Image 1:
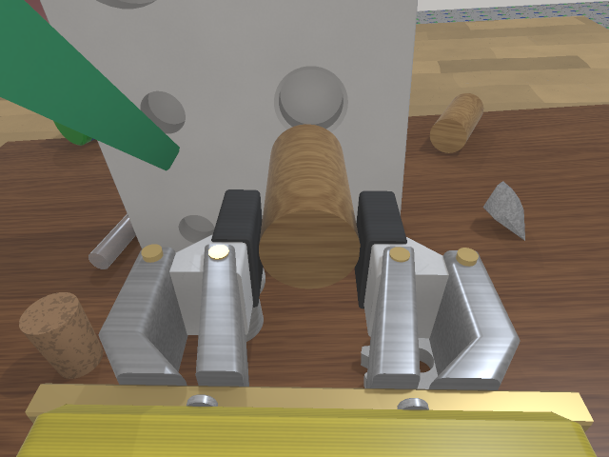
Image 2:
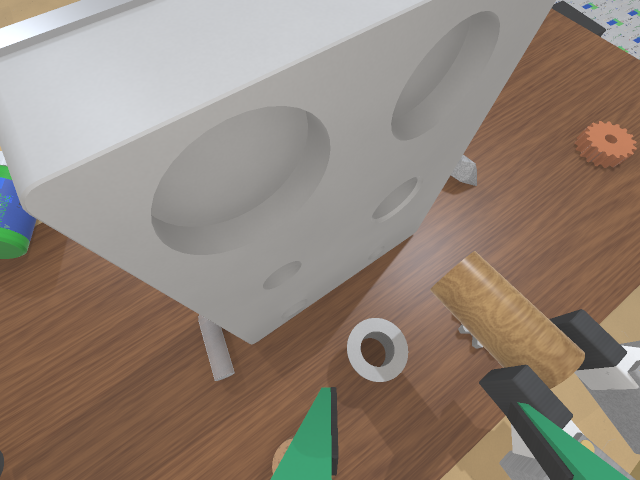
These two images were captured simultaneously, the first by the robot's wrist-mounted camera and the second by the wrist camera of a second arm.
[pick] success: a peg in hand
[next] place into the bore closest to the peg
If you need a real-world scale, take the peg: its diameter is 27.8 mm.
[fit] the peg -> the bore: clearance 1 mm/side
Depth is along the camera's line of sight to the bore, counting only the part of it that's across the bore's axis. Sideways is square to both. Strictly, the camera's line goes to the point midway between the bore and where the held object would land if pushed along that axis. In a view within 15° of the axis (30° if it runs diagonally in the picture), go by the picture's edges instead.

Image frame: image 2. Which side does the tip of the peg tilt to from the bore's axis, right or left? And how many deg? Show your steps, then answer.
Tip at (451, 270)
50 mm back along its center line: (541, 359)
If it were straight, that would be at (536, 362)
The difference has a component of 5.8 px right
At about 2.48 px/mm, that's 5.8 / 2.48 = 2.3 mm
Its back end leans asin(2.3 / 50) = 3° that way, so its tip points left
Final answer: 3 degrees left
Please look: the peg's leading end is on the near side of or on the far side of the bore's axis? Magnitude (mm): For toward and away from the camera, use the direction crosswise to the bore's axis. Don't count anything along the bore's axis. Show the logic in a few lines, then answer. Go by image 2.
Image 2: tip at (451, 270), bore at (397, 201)
Image 1: tip at (306, 158), bore at (310, 104)
Let g be the gap along the axis, d the offset away from image 2's camera, and s the offset to the right in image 2
s ≈ -3.4 mm
In image 2 it looks 42.1 mm out along the axis: 0.96 g + 0.29 d = 42.1
In image 1 it looks 20.1 mm out along the axis: 0.36 g + 0.76 d - 0.54 s = 20.1
Solving: g = 42.7 mm, d = 3.8 mm
Final answer: 3.8 mm to the far side
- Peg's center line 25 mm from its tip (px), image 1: (307, 193)
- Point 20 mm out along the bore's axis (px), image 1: (310, 122)
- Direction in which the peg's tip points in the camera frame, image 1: [-0.01, -0.59, 0.81]
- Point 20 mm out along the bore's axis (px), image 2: (423, 230)
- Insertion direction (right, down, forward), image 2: [-0.57, -0.74, 0.35]
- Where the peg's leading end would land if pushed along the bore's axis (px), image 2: (393, 207)
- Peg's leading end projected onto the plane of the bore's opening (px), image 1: (308, 114)
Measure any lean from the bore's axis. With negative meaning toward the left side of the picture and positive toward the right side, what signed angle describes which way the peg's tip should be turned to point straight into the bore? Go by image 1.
+2°
